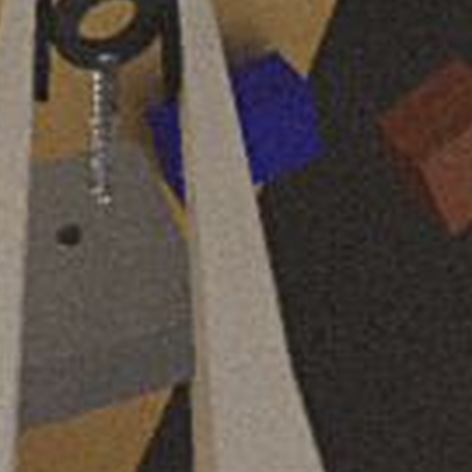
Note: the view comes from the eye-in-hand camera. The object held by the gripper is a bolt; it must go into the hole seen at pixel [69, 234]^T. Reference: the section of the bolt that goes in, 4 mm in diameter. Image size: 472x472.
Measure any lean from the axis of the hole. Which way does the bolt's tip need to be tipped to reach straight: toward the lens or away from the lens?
Away from the lens, by 7.6°.
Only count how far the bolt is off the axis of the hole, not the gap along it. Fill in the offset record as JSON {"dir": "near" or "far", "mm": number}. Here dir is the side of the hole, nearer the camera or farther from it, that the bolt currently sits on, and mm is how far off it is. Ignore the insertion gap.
{"dir": "near", "mm": 8.0}
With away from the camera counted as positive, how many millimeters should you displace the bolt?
8.0 mm
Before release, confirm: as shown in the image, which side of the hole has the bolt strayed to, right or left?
Right
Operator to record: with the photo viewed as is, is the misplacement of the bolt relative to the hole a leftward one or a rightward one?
Rightward
